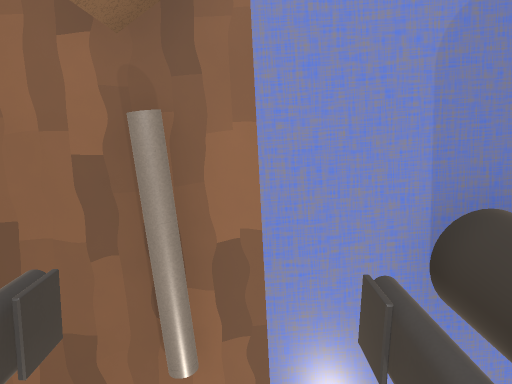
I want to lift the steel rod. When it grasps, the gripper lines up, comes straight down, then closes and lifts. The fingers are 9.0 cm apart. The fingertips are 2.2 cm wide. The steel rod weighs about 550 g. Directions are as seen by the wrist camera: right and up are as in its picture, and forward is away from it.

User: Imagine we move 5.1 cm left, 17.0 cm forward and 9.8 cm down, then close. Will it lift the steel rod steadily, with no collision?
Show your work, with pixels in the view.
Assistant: Open fingertips: (107, 370) and (229, 372)
Their height above the table: 1.0 cm
Way in: clear.
The fingers overlap it by 1.2 cm from their tips.
Width at the pads: 2.2 cm
Once gripped, the pads press on it head-on.
Weight: about 550 g
Center of mass: (164, 247), 9.1 cm horizontally from the middle of where it's gripped
That's more twist than the pads can resist.
Answer: No.

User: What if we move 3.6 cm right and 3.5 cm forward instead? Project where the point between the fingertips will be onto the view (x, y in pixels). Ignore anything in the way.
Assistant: (315, 280)

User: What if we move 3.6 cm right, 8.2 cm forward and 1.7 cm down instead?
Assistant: (299, 291)

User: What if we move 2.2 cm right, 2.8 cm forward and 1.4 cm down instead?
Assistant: (278, 322)
